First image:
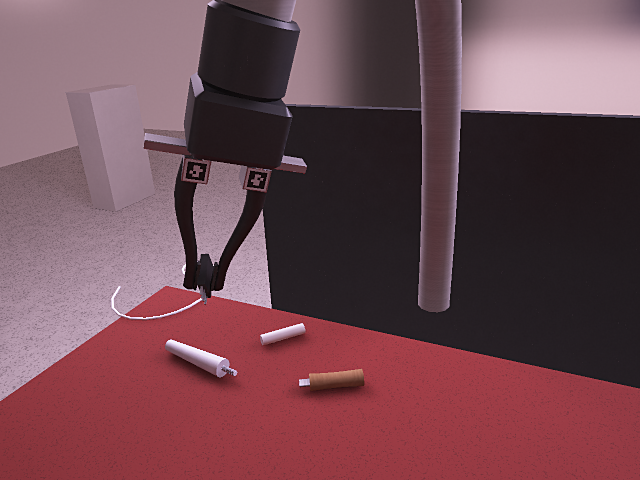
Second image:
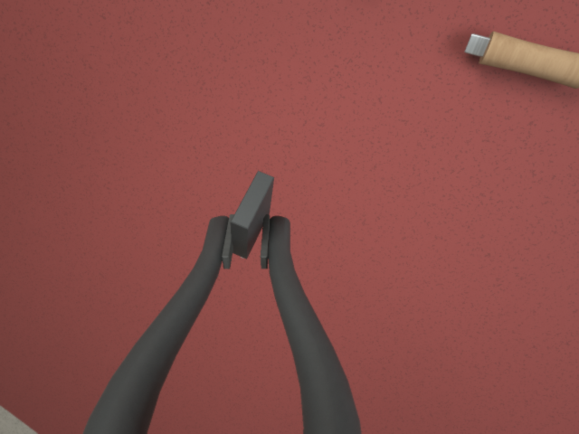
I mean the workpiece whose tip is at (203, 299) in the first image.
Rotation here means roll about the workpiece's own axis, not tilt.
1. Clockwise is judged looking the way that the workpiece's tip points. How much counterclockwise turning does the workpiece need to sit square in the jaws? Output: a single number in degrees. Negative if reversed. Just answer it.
22

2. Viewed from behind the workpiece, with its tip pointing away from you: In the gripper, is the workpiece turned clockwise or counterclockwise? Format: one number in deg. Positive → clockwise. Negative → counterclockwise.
22

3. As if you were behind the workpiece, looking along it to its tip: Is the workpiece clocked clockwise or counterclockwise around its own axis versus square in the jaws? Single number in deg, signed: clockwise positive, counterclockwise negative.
22

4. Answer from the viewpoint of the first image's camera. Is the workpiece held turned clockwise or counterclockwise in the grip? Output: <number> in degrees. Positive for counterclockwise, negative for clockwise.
22
